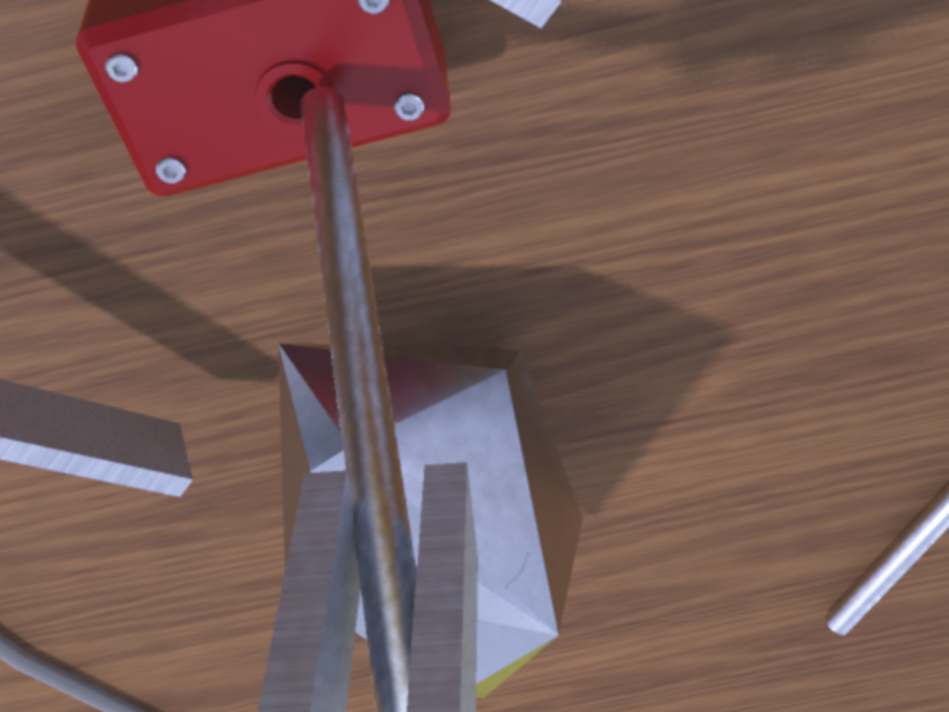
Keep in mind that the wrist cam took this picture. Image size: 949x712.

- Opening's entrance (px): (295, 99)
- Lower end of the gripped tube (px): (322, 104)
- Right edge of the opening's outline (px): (319, 101)
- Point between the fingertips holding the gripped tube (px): (393, 516)
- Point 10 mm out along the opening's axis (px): (293, 135)
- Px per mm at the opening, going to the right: 7.2
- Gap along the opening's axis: 4.1 mm
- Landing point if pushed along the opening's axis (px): (323, 90)
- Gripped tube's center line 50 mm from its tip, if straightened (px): (316, 326)
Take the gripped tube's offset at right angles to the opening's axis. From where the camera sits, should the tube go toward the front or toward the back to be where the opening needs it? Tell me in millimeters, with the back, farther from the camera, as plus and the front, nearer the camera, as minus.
+1.7 mm
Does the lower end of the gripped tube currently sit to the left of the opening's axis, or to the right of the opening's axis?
Right
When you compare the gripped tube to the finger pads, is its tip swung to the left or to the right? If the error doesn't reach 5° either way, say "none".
Left
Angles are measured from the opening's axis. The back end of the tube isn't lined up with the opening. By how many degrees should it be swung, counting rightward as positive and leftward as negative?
-6°
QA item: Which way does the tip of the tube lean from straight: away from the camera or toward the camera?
The tip leans 9° toward the camera.
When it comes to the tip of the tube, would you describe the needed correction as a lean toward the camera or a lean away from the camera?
Away
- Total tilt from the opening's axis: 11°
